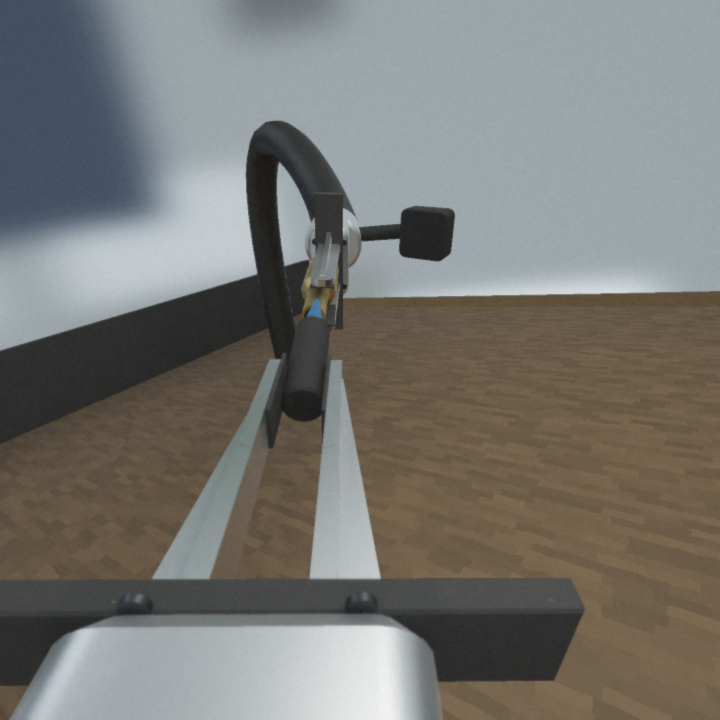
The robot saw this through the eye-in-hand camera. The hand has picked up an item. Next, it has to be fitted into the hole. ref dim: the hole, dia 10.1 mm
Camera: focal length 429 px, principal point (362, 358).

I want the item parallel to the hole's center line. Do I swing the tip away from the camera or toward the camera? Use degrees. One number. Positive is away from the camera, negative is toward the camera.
2
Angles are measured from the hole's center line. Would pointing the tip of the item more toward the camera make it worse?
Yes
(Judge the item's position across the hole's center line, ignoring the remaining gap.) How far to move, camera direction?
16.0 mm away from the camera.
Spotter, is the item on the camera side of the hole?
Yes
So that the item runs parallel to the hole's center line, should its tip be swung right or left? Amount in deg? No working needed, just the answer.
right, 2°
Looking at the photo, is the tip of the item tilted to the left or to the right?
To the left.
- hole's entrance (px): (313, 316)
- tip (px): (316, 300)
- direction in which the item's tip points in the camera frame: [-0.04, -0.50, 0.87]
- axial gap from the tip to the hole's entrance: 17.2 mm
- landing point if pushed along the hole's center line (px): (319, 289)
